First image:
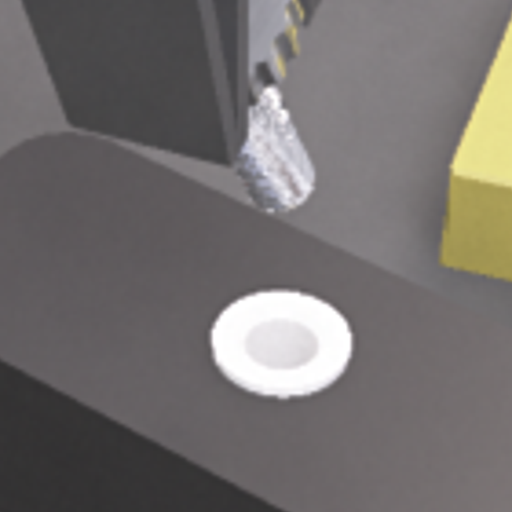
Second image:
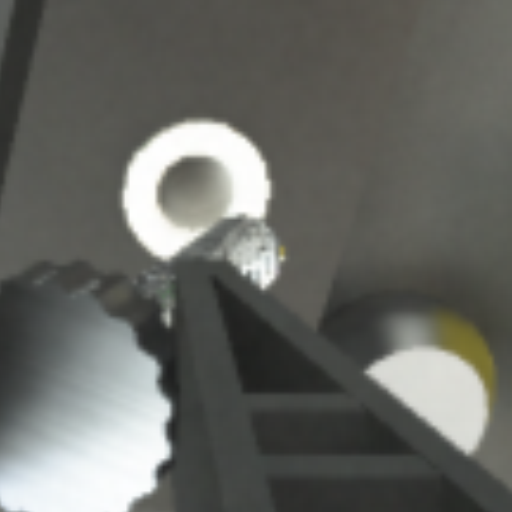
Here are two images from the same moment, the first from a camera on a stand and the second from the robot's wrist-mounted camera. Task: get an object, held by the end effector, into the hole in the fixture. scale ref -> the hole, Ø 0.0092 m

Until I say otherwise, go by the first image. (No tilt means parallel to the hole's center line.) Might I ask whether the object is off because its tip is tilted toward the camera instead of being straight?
No
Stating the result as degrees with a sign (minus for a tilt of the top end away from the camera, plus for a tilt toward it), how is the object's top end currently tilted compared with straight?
+29°
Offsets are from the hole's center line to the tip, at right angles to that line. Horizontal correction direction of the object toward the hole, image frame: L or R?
R
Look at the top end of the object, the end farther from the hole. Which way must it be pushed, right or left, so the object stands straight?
Right
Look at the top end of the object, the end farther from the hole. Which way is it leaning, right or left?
Left
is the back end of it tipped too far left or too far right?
left
